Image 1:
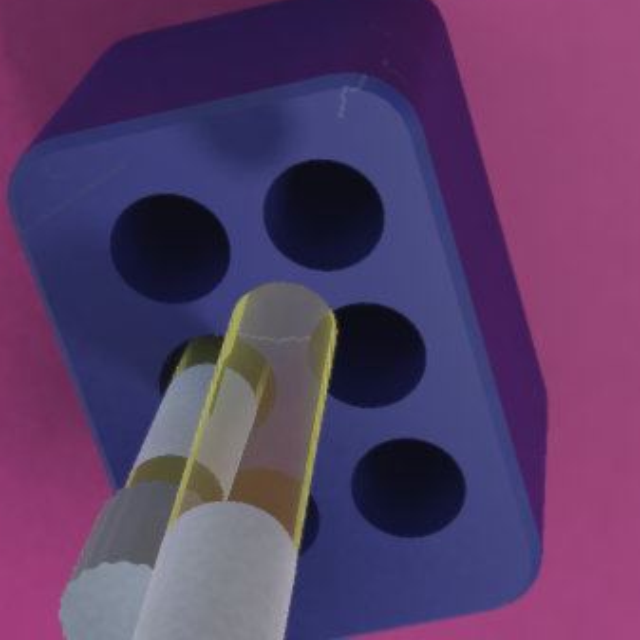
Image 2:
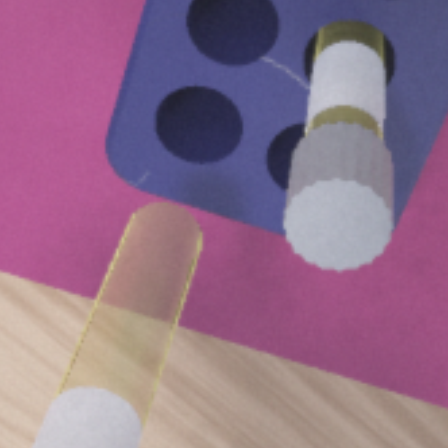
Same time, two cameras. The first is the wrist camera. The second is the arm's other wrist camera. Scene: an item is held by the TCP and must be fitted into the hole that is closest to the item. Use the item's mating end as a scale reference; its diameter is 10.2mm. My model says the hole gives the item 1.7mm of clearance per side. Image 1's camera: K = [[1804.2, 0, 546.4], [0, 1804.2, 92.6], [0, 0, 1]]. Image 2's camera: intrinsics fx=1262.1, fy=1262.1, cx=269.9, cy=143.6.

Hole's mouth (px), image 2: (198, 125)
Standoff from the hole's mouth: 28.3 mm
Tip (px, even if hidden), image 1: (284, 325)

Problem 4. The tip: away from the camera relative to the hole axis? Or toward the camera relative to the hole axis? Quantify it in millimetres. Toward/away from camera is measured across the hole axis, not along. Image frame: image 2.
Away, 0.9 mm

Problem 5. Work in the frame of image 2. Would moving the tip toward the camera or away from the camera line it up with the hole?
Toward
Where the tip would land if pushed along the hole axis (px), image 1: (324, 208)
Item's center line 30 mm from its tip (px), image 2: (113, 373)
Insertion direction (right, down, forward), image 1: [0.02, -0.34, 0.94]
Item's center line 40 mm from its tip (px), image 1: (225, 569)
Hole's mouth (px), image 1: (323, 215)
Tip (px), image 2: (166, 232)
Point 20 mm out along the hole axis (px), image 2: (179, 194)

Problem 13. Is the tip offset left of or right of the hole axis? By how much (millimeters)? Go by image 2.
Left, 0.4 mm
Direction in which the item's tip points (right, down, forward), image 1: [-0.03, -0.34, 0.94]
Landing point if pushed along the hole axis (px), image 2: (195, 129)

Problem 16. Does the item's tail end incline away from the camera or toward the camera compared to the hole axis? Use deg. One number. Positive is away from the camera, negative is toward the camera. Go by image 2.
-1

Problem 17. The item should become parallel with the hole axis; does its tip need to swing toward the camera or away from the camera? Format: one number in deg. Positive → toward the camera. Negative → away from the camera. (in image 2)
1
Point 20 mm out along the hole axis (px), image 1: (296, 295)

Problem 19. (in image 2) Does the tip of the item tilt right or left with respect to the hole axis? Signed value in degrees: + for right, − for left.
3
